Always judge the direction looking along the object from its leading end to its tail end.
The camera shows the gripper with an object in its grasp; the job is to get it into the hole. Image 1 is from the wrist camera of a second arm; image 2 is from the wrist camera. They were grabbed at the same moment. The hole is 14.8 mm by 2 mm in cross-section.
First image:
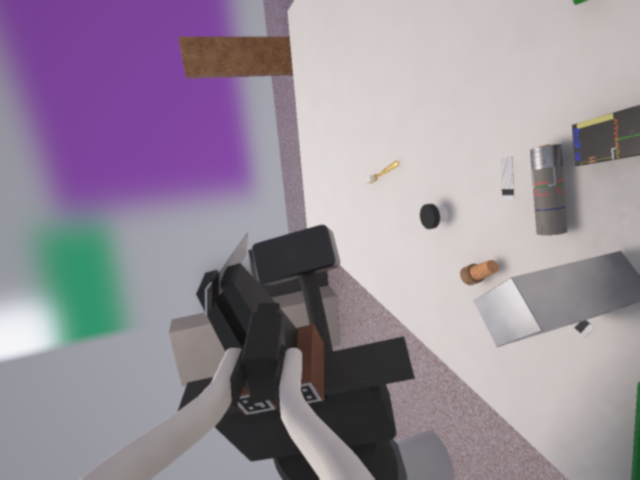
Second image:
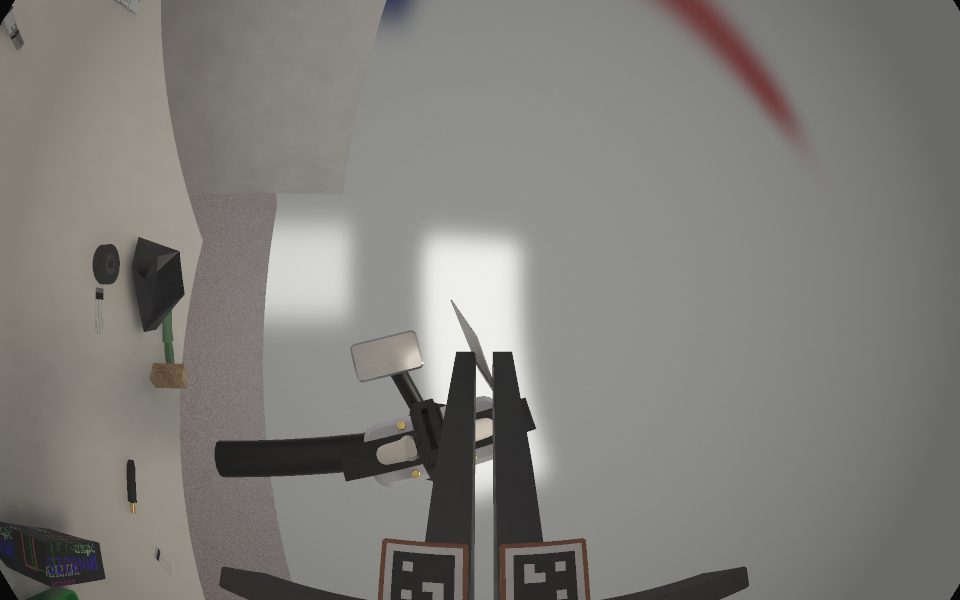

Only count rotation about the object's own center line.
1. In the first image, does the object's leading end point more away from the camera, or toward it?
Toward

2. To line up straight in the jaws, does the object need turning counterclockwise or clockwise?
Counterclockwise

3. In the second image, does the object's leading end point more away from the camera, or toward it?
Away

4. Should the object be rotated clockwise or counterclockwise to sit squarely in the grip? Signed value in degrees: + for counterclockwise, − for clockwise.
30
